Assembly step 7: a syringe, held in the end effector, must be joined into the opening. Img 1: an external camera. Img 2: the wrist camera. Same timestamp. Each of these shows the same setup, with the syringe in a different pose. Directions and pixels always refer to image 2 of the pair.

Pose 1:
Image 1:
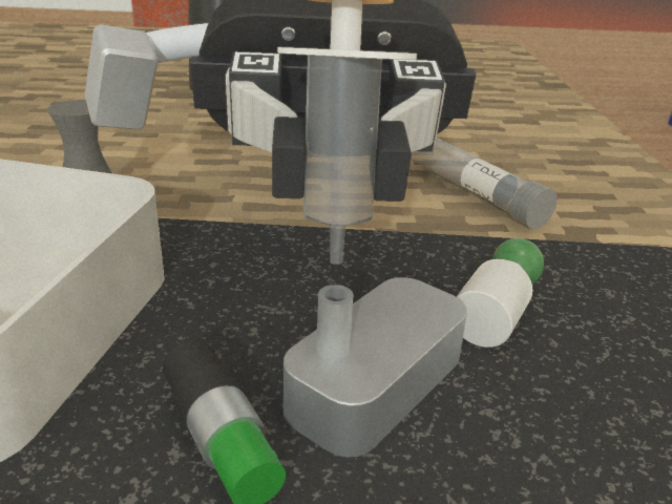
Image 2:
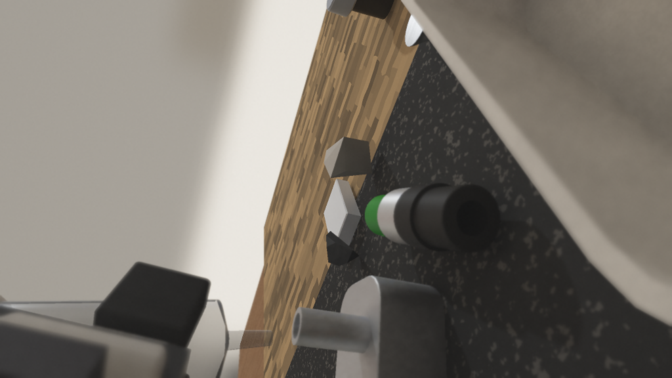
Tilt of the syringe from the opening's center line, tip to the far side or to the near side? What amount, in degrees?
9.2° to the far side

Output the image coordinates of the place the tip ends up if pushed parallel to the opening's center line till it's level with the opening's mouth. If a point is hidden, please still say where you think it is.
(298, 341)

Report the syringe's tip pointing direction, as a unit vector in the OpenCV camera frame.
[0.88, 0.11, 0.45]

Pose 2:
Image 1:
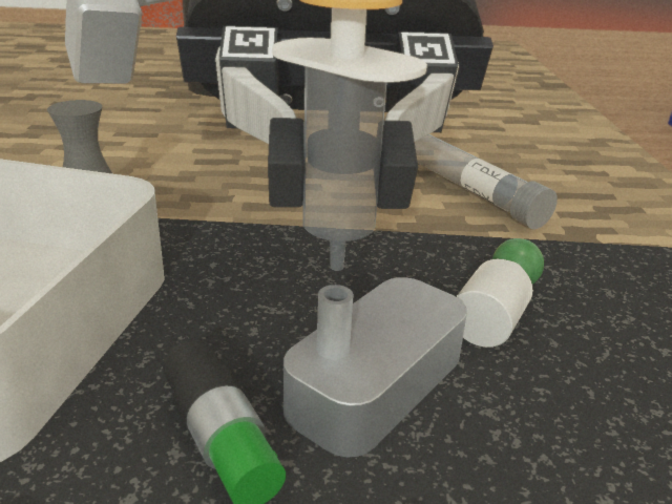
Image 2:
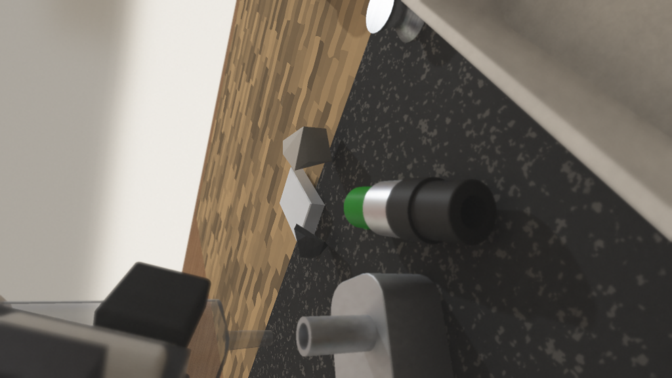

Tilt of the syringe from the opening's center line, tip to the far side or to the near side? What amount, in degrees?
0.0°

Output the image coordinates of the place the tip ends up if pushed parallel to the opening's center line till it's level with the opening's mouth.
(303, 336)

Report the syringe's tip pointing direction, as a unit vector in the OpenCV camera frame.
[0.88, 0.11, 0.45]

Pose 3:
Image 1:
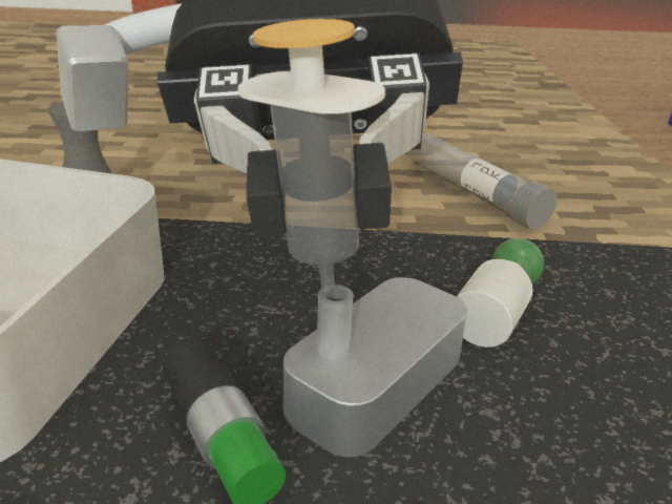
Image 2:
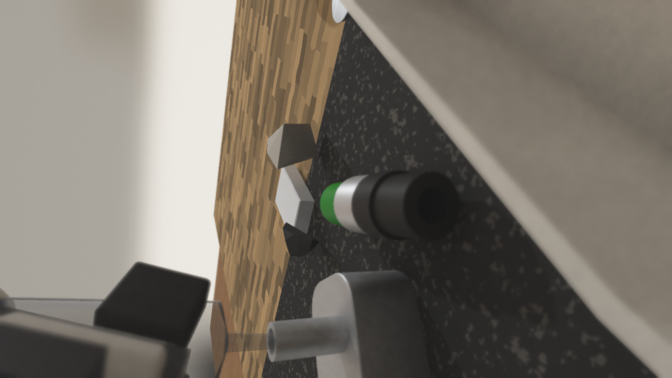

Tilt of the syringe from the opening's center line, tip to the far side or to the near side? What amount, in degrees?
4.7° to the far side

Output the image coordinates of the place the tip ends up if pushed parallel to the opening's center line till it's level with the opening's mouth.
(274, 340)

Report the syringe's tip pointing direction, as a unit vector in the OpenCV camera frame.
[0.89, 0.14, 0.44]
